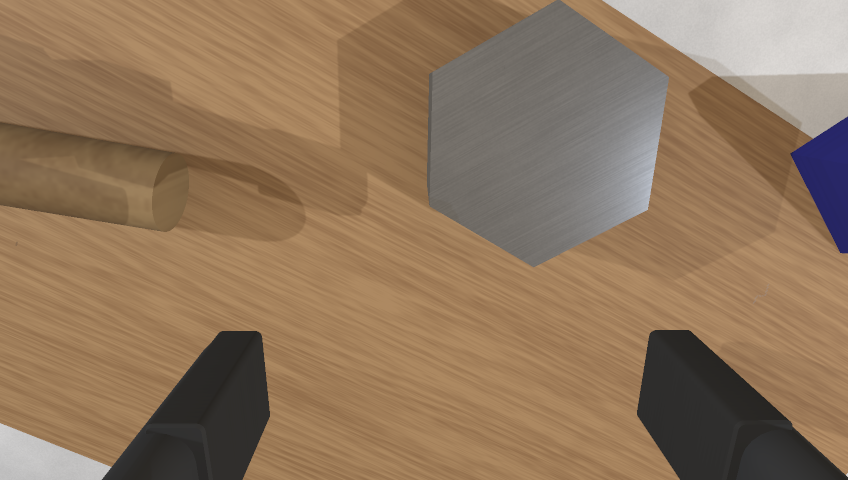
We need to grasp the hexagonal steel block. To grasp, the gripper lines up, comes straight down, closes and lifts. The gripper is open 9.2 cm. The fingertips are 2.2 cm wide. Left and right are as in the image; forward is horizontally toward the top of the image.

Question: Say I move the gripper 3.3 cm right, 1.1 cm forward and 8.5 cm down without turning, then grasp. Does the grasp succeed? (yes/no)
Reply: no
